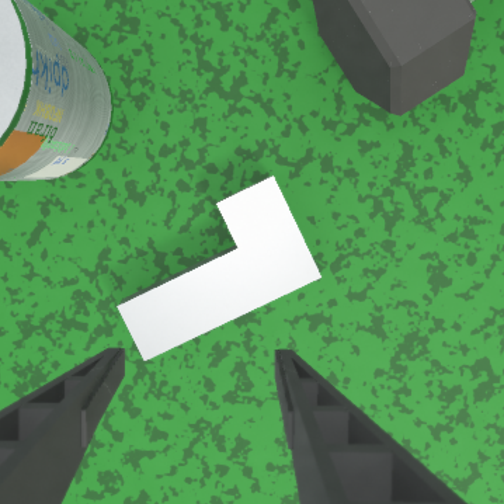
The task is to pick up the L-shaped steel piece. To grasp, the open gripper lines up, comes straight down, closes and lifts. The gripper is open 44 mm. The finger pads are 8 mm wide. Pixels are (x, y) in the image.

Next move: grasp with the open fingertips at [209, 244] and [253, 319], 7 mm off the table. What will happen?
It's held firmly, and lifts cleanly.
